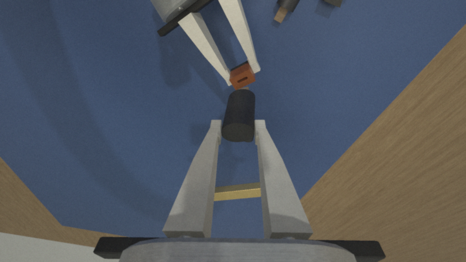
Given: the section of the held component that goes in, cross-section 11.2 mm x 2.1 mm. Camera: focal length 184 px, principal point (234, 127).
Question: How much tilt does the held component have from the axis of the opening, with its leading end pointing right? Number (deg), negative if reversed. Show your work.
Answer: Leading end at (243, 88)
50 mm back along its center line: (238, 125)
If it were straight, that would be at (241, 125)
The difference has a component of 3.2 px left
At about 1.38 px/mm, that's 3.2 / 1.38 = 2.3 mm
Its back end leans asin(2.3 / 50) = 3° that way, so its leading end points right
So: 3
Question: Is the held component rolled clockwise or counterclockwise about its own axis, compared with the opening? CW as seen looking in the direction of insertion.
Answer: Clockwise
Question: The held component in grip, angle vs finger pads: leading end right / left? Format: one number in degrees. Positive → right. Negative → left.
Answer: 5
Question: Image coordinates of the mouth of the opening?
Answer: (242, 80)
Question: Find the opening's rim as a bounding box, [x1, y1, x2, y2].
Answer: [236, 76, 247, 83]
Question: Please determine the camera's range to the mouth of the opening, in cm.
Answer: 19.5 cm
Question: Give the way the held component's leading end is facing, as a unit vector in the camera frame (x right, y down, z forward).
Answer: [0.10, -0.69, 0.72]
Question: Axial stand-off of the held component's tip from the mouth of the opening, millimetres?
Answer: 22.5 mm
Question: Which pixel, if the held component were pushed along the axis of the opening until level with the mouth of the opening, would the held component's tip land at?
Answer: (243, 76)
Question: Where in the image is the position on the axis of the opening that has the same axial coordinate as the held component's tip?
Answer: (241, 92)
